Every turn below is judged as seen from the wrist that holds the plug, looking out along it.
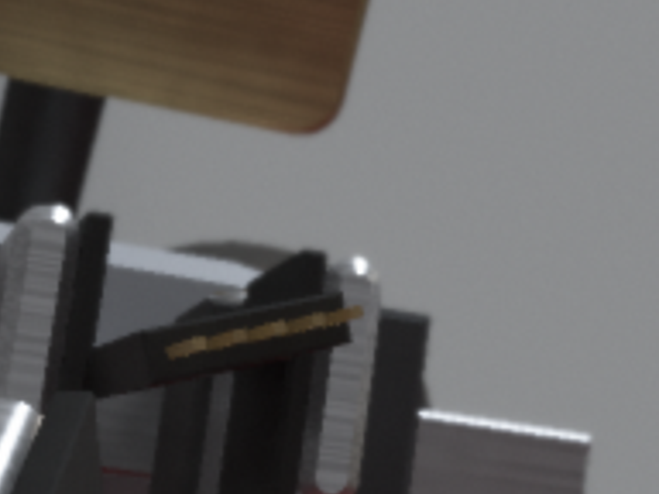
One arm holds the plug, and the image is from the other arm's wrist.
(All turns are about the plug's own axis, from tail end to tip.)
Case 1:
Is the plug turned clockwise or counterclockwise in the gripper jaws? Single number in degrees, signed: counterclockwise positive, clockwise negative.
-20
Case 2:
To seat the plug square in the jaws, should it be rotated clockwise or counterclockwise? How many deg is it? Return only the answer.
Counterclockwise, 20°
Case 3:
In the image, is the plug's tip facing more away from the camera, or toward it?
Toward
